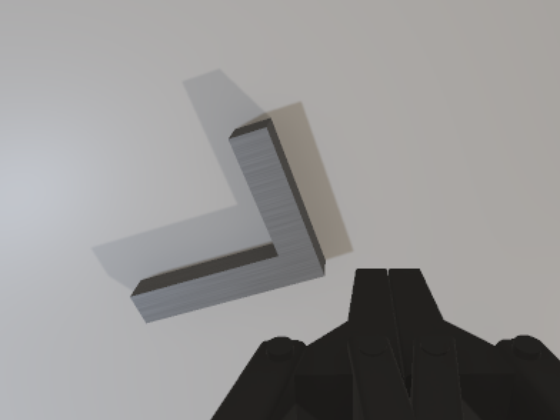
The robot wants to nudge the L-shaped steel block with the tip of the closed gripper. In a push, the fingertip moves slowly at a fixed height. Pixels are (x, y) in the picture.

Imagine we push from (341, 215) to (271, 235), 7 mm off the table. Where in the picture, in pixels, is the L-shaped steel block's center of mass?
(245, 246)

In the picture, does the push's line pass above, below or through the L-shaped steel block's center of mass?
Through it

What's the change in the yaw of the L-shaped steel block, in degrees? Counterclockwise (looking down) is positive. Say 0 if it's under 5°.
0
